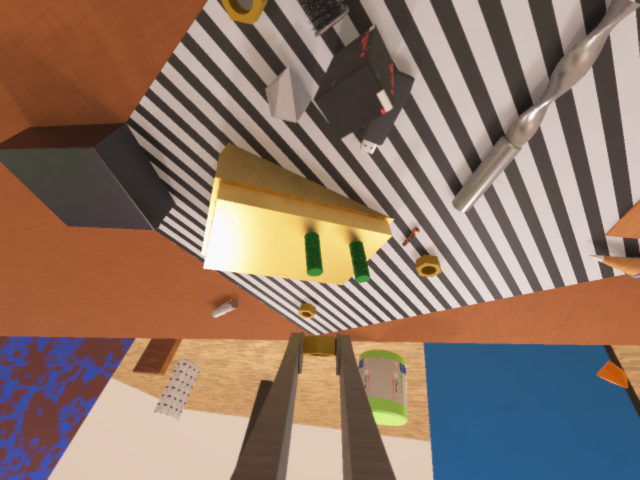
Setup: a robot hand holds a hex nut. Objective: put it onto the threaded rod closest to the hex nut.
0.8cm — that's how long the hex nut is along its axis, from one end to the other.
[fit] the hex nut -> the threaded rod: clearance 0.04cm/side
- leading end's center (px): [320, 337]
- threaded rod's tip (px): [315, 272]
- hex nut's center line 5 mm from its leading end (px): [319, 347]
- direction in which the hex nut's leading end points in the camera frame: [0.04, -0.89, 0.45]
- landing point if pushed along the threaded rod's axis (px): [314, 276]
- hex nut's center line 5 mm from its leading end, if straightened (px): [321, 347]

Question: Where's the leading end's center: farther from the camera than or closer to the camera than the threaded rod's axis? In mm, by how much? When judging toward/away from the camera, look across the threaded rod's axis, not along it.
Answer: farther, 4.7 mm

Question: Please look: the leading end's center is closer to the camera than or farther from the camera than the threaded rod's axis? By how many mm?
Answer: farther, 4.7 mm

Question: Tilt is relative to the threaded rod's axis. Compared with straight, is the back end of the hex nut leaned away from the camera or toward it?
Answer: Away from the camera

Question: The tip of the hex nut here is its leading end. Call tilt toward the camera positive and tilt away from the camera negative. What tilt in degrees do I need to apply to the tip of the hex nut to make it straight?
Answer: -9°

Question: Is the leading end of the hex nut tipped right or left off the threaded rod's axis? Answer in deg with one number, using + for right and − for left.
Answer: 8

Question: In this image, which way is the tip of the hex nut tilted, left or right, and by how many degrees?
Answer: Right, 8 degrees
